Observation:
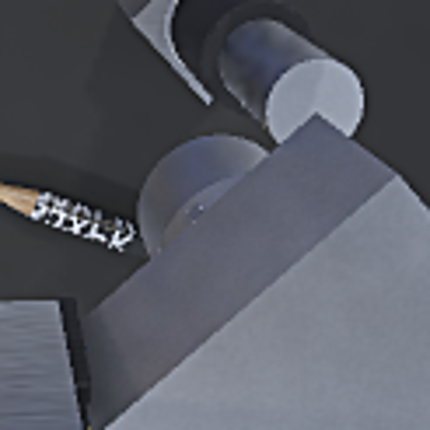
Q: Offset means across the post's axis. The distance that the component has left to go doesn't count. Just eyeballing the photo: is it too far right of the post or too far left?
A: It's too far left.
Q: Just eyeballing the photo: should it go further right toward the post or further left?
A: It should go further right.
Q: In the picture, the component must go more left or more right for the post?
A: More right
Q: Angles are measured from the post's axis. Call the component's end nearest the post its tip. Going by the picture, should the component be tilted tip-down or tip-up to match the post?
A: tip-up
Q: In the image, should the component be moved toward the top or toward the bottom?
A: Top
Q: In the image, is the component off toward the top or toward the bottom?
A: Bottom
